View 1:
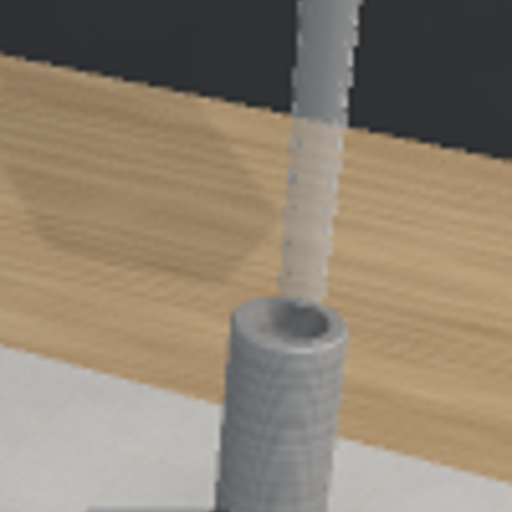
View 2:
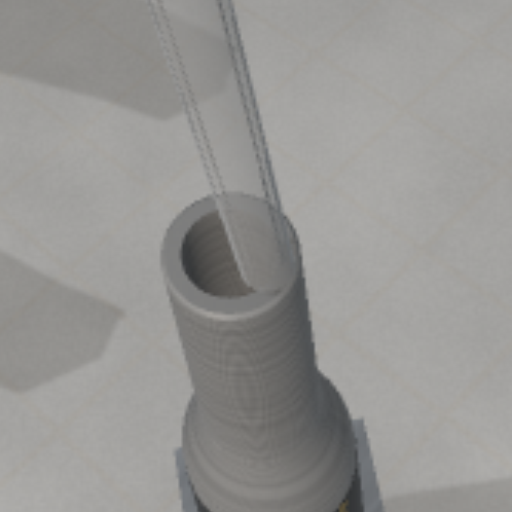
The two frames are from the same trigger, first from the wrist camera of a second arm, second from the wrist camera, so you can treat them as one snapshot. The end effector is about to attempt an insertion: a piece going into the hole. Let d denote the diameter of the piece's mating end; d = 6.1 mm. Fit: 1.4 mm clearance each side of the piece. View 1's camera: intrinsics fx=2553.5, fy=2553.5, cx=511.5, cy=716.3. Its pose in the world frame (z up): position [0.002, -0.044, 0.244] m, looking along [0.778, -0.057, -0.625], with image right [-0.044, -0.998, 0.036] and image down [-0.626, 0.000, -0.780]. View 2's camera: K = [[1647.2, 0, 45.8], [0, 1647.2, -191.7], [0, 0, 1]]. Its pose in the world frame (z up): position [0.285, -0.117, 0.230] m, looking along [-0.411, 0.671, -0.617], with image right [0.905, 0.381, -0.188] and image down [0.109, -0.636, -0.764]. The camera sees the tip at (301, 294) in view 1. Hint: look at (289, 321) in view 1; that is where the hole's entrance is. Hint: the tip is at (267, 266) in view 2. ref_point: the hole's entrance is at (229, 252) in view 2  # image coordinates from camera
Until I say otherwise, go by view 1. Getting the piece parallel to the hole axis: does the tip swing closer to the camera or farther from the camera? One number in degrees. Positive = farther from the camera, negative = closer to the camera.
-4.1
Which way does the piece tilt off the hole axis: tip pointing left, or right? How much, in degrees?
0.3° right
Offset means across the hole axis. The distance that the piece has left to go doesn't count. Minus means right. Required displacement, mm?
0.9 mm
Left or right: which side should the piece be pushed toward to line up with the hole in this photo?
left
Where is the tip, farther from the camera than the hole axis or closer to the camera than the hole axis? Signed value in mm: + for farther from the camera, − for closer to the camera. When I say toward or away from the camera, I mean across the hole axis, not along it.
+4.0
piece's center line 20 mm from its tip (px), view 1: (317, 126)
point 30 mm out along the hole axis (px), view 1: (317, 54)
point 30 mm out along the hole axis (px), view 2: (190, 61)
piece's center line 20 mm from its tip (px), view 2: (229, 139)
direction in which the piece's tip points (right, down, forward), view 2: [0.24, 0.70, 0.67]
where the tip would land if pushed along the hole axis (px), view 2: (268, 273)
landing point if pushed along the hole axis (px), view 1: (300, 305)
